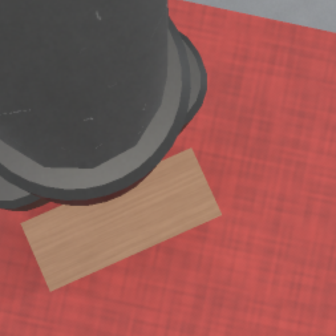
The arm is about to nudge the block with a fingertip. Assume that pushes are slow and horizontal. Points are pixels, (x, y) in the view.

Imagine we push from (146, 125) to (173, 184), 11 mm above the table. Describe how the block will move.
It slides, and turns clockwise by about 20° (seen from above).
